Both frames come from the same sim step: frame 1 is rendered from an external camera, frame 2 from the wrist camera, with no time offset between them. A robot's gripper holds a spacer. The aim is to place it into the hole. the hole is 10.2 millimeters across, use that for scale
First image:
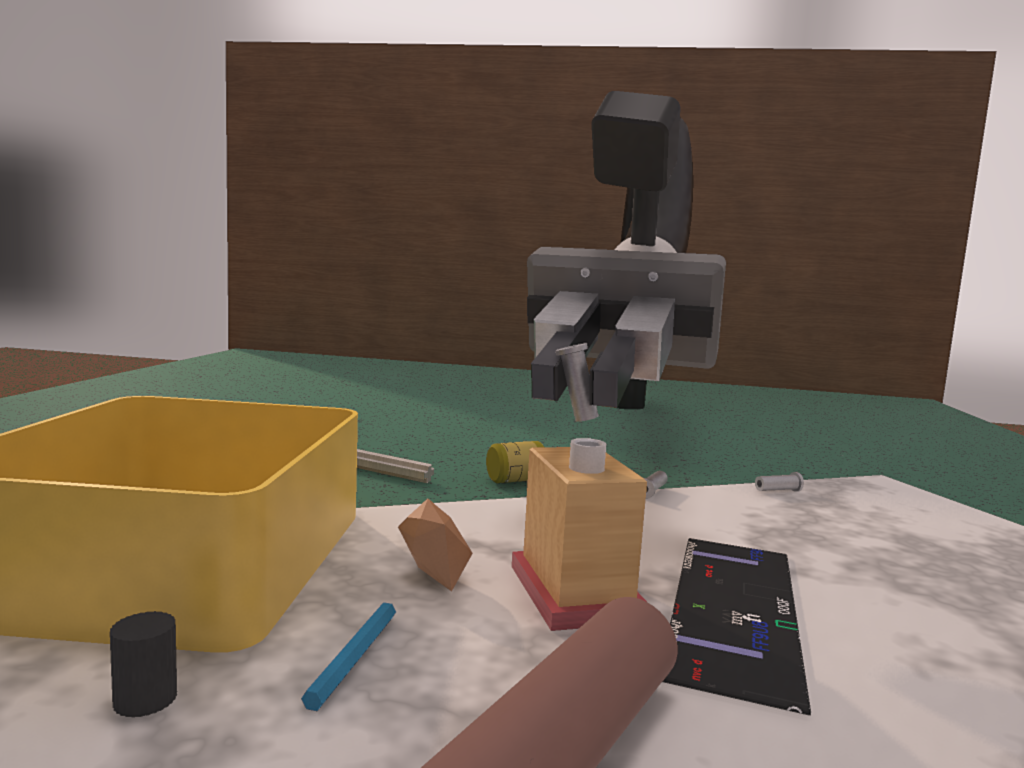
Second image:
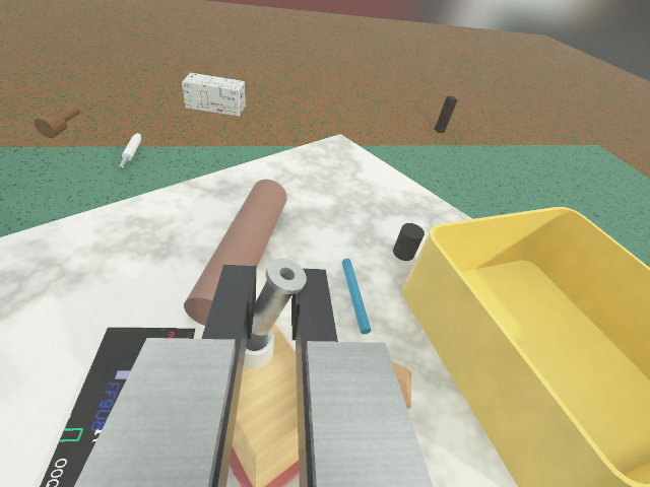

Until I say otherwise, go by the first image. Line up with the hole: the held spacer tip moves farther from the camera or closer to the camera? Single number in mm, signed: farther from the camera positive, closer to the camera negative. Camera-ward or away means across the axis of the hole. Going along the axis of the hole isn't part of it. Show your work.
The first image: leading end at (586, 418), hole at (588, 442)
The second image: leading end at (259, 323), hole at (255, 338)
Let g be the gap along the axis, d the offset away from the first image's camera, and s the offset to the right in the first image
s ≈ -1.4 mm
In the first image it looks 9.8 mm out along the axis: 0.97 g + 0.24 d = 9.8
In the second image it looks 5.1 mm out along the axis: 0.5 g - 0.86 d - 0.1 s = 5.1
Solving: g = 10.1 mm, d = 0.1 mm
Final answer: -0.1
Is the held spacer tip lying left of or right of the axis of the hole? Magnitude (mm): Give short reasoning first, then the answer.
Leading end at (586, 418), hole at (588, 442)
Gap along the axis ≈ 10.0 mm
Pushed straight in, it lands at (585, 442)
Its miss has a component of 3.4 px left
Scale that way ≈ 2.45 px/mm
Offset = 3.4 / 2.45 = 1.4 mm
Final answer: left, 1.4 mm
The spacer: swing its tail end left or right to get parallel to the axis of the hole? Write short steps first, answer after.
Leading end at (586, 418)
30 mm back along its center line: (570, 347)
If it were straight, that would be at (592, 345)
The difference has a component of 21.2 px left
At about 2.48 px/mm, that's 21.2 / 2.48 = 8.5 mm
Its tail end leans asin(8.5 / 30) = 16° that way, so its leading end points right
Final answer: right
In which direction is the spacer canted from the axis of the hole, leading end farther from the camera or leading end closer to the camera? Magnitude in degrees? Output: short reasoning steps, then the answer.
If it were straight, the spacer would be seen about 78° from end-on
It's seen about 81° from end-on
Its tail end leans 81 - 78 = 3° farther from the camera, so its leading end points closer to the camera
Final answer: closer, 3°
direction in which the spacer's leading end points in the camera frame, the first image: [0.22, 0.97, 0.07]
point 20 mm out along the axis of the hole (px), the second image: (255, 308)
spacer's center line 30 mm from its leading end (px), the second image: (287, 273)
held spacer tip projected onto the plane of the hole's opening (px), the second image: (259, 337)
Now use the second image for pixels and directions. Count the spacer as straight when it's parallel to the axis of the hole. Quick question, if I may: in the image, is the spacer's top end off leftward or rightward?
It is off 17° rightward.
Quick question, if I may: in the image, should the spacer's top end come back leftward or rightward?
It should come back 17° leftward.
